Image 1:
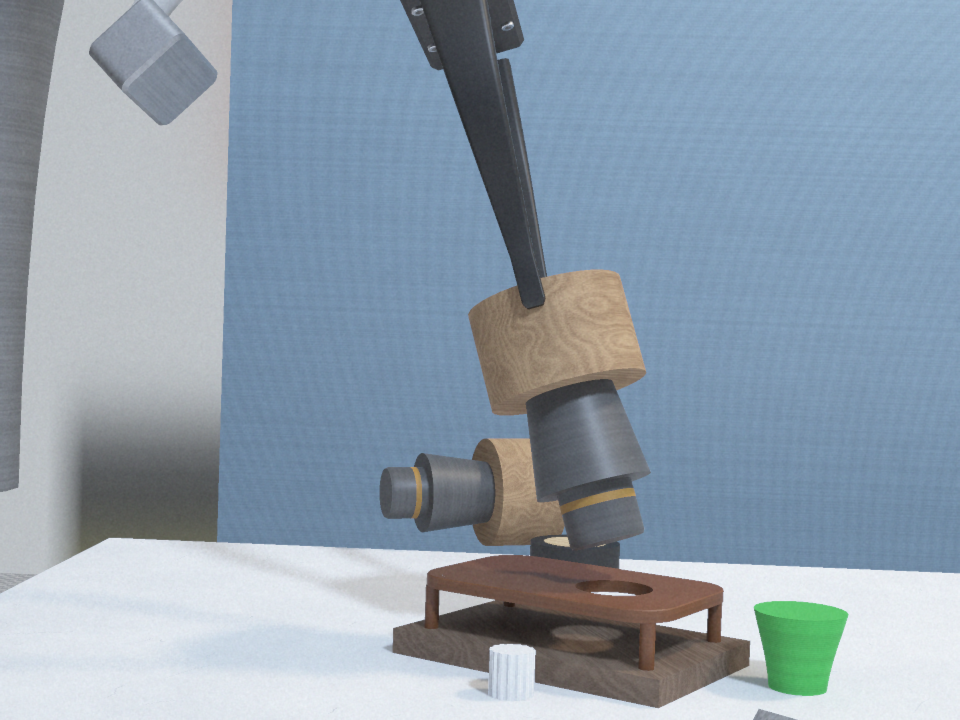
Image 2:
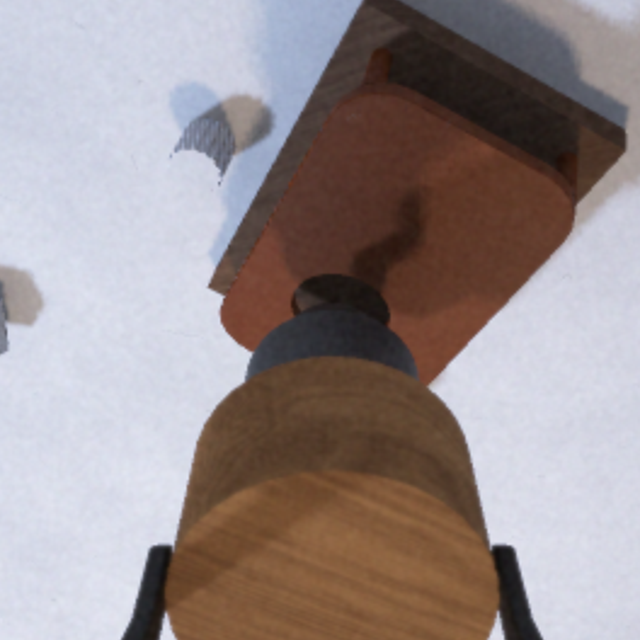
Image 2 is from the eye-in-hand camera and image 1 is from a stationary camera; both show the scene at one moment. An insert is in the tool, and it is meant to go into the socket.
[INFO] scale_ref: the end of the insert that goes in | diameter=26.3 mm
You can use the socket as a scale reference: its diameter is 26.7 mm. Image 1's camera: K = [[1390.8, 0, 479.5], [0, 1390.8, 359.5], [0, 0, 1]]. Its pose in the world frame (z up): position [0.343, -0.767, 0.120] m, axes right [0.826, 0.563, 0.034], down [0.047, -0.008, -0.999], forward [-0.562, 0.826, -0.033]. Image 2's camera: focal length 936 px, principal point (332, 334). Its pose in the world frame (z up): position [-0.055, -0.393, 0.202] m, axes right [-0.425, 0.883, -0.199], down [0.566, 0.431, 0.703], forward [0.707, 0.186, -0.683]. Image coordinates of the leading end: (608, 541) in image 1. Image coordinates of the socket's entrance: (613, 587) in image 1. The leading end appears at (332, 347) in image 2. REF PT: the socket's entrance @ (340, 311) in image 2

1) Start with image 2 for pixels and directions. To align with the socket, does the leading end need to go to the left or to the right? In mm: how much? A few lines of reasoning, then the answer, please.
Leading end at (332, 347), socket at (340, 311)
Gap along the axis ≈ 15.6 mm
Pushed straight in, it lands at (343, 305)
Its miss has a component of 1.7 px to the right
Scale that way ≈ 3.79 px/mm
Offset = 1.7 / 3.79 = 0.4 mm
Final answer: 0.4 mm left
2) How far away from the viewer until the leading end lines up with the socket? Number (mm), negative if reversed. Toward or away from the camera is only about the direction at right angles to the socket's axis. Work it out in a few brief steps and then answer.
Image 2: leading end at (332, 347), socket at (340, 311)
Image 1: leading end at (608, 541), socket at (613, 587)
Let g be the gap along the axis, d the offset away from image 2's camera, and s the offset to the right in image 2
s ≈ 0.4 mm
In image 2 it looks 9.2 mm out along the axis: 0.71 g + 0.7 d = 9.2
In image 1 it looks 15.5 mm out along the axis: 0.98 g - 0.04 d + 0.18 s = 15.5
Solving: g = 15.6 mm, d = -2.7 mm
Final answer: 2.7
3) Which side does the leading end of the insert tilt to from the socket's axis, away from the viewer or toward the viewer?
away
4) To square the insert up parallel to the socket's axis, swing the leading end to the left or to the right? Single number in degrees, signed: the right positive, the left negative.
7
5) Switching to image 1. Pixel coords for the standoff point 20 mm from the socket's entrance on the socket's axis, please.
(616, 529)
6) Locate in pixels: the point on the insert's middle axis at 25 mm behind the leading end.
(589, 471)
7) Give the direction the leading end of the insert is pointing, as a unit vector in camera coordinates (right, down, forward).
[0.24, 0.95, -0.20]
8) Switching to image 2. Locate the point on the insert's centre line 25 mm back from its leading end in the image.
(332, 400)
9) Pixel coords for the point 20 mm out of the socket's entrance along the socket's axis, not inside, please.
(324, 366)
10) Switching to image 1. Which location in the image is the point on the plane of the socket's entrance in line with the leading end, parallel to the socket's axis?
(606, 586)
